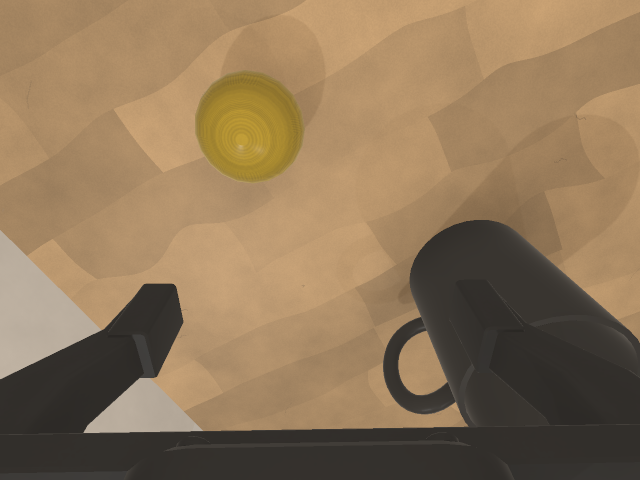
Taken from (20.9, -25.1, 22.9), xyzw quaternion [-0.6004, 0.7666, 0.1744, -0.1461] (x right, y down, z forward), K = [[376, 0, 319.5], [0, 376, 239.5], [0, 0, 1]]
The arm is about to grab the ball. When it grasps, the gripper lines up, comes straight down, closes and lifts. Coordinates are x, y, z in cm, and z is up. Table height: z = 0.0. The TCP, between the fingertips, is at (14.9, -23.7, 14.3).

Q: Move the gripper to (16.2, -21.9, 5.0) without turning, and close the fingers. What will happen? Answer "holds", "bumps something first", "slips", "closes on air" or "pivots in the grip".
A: slips

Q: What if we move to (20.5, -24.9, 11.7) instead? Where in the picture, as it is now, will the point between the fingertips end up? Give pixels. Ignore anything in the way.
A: (309, 68)

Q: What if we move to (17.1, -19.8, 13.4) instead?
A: (163, 248)

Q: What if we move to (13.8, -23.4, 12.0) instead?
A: (314, 289)

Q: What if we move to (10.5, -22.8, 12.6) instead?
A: (320, 374)
